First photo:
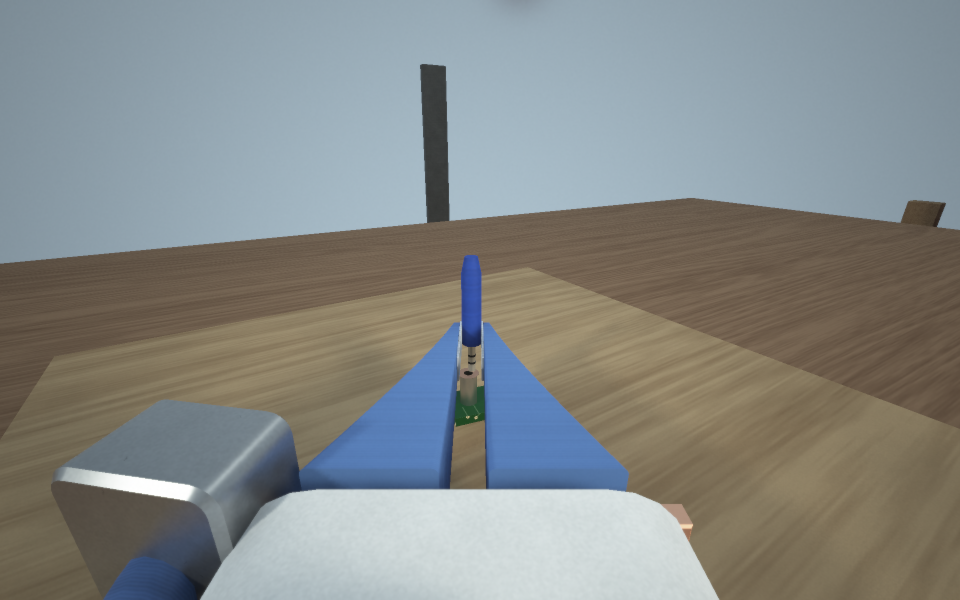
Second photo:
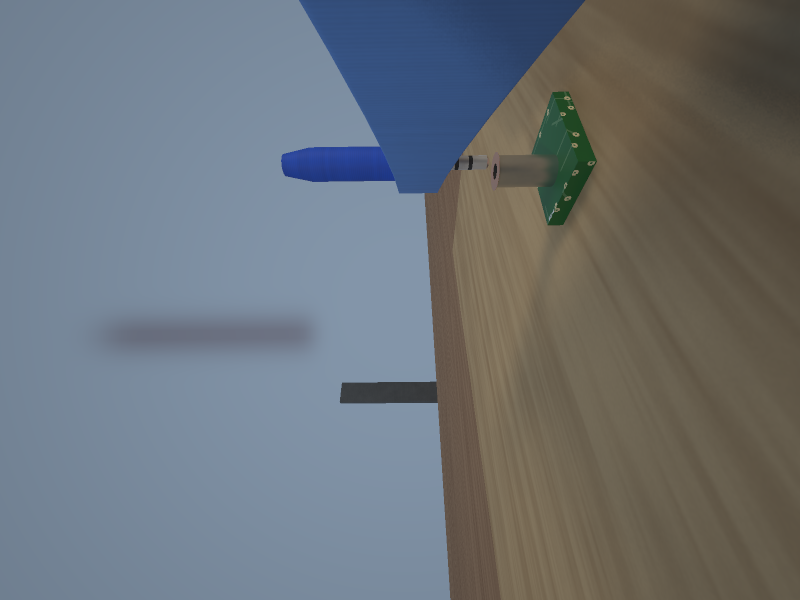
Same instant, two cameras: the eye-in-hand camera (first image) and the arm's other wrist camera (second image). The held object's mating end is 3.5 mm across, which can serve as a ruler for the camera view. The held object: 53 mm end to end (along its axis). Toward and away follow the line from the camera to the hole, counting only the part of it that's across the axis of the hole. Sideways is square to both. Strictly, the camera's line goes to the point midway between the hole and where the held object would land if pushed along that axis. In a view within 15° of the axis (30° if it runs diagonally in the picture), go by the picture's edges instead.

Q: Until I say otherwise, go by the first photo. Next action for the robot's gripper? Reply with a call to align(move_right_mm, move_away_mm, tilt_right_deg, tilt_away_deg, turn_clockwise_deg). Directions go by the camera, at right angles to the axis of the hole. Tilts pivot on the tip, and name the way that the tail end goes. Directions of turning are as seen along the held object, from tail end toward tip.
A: align(-1.6, 1.8, 0, 0, 0)
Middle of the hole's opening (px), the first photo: (468, 373)
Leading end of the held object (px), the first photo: (471, 370)
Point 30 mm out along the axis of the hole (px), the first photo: (467, 312)
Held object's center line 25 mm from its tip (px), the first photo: (471, 319)
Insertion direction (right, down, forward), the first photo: [0.00, 0.93, 0.36]
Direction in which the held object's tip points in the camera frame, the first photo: [0.00, 0.93, 0.36]
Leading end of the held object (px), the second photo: (487, 162)
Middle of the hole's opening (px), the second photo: (495, 171)
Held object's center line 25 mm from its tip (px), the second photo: (391, 163)
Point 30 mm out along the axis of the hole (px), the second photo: (381, 173)
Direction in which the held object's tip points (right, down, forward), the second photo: [1.00, -0.01, -0.01]
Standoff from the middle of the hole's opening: 0.23 cm
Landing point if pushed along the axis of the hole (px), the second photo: (496, 162)
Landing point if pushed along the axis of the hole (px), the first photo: (471, 375)
